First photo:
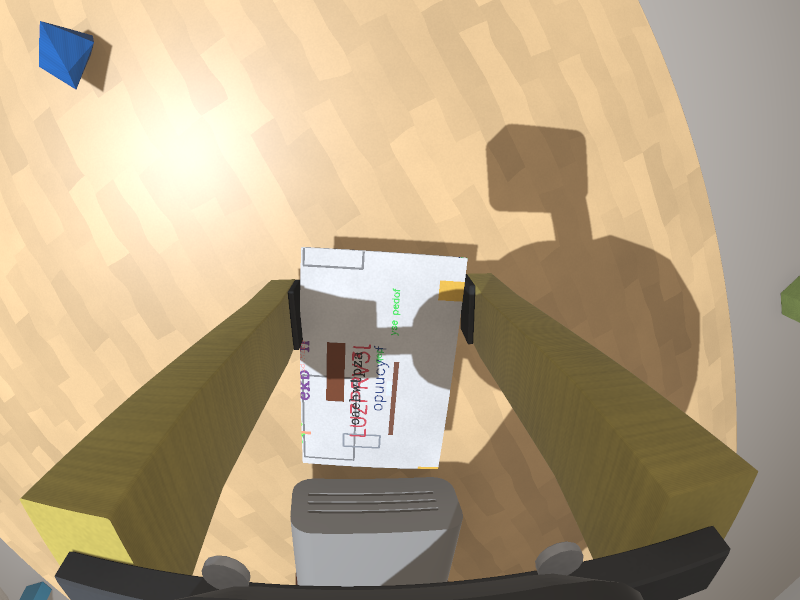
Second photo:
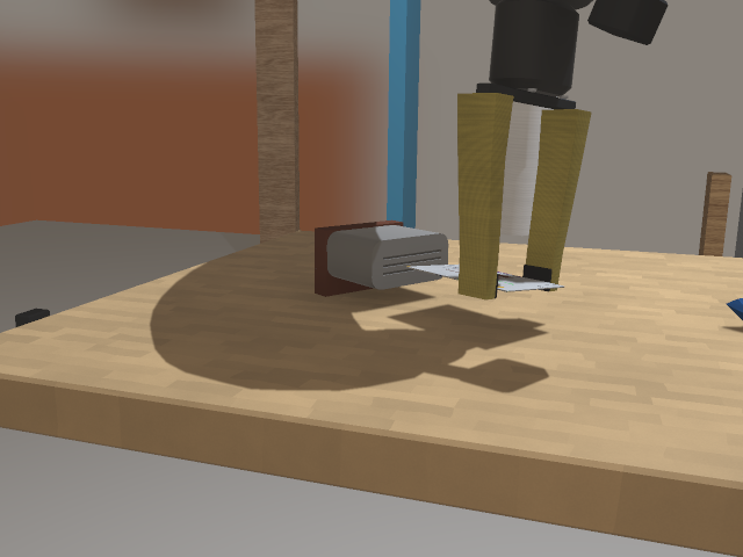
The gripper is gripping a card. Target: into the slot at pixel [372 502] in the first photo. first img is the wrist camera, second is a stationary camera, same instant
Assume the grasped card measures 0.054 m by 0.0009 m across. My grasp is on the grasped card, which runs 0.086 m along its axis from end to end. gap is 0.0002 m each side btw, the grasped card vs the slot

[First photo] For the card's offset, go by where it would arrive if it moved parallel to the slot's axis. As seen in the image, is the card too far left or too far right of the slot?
Too far left

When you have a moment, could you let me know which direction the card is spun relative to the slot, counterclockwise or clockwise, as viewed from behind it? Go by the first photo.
Clockwise

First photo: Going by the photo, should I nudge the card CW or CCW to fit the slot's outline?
Nudge it 5° CCW.

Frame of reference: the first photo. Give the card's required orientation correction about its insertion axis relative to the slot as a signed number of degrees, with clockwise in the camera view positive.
-5°
